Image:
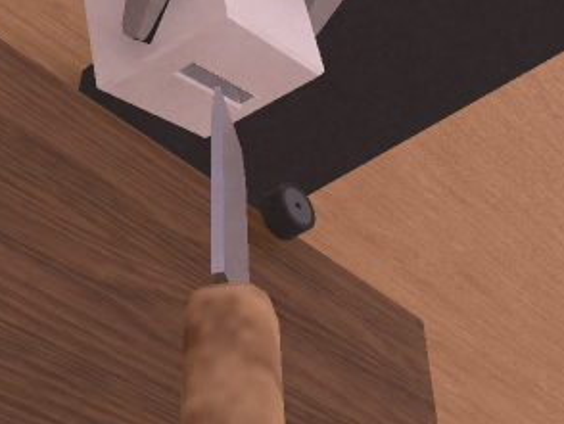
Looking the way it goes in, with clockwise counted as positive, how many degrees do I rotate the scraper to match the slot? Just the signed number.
-25.2

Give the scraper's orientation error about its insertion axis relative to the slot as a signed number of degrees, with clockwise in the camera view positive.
25.2°

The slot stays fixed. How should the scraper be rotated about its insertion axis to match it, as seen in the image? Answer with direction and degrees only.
counterclockwise 25.2 degrees

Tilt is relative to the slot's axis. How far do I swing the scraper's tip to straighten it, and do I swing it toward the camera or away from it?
14.5°, toward the camera

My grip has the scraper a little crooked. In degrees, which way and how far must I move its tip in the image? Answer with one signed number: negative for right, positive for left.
8.4°

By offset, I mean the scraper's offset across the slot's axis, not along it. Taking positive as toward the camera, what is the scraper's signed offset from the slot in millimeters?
+6 mm

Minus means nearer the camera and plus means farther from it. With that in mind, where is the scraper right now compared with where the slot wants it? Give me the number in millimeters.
-6 mm

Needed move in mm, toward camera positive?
-6 mm
